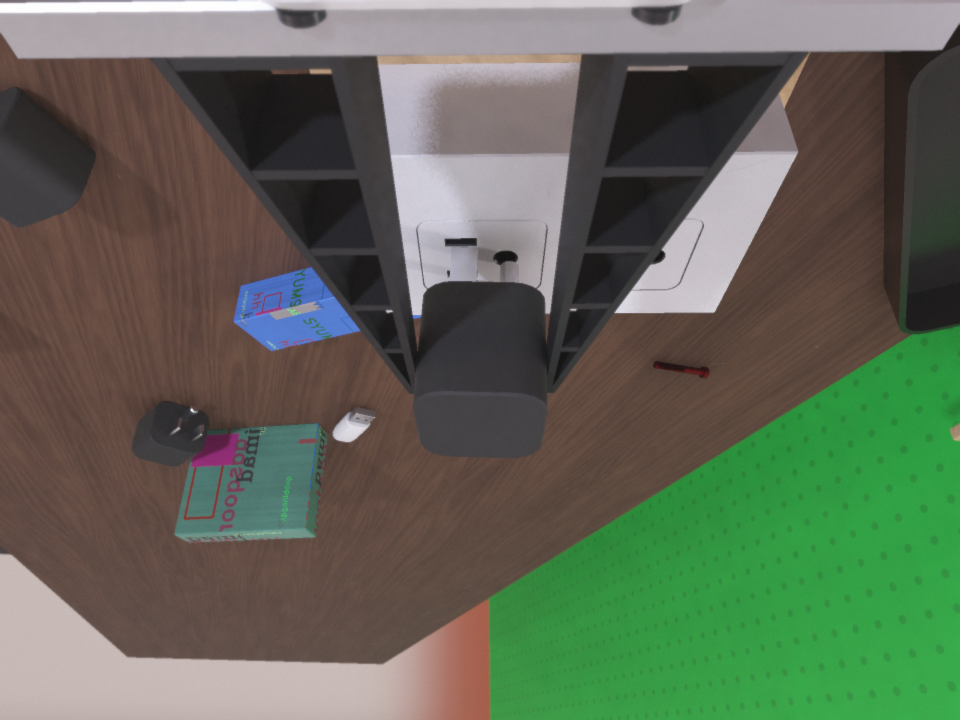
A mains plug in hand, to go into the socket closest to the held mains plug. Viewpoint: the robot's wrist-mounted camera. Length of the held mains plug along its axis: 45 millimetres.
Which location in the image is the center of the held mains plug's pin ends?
(485, 265)
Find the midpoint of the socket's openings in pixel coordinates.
(482, 258)
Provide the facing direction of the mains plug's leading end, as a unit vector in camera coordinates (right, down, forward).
[0.03, -0.85, 0.52]
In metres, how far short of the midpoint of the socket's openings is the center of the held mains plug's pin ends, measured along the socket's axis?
0.0015 m
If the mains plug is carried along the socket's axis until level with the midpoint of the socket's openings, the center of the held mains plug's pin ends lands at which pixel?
(485, 260)
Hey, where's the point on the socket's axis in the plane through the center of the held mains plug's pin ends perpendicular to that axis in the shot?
(482, 263)
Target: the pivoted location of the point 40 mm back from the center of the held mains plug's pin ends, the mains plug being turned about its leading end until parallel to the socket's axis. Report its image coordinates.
(487, 409)
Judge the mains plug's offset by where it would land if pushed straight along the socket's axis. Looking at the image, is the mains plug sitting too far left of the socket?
No
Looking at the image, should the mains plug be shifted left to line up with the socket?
Yes
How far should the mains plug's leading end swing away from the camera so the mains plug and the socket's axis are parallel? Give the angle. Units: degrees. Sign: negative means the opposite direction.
-1
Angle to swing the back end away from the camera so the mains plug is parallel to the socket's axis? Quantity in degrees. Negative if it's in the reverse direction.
1
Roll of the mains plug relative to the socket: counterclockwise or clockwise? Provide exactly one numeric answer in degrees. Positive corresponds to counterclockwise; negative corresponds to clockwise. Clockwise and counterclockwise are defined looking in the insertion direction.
0
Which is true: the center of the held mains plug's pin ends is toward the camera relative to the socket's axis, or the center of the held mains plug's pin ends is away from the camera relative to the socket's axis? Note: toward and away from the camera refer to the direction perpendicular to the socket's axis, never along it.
Away
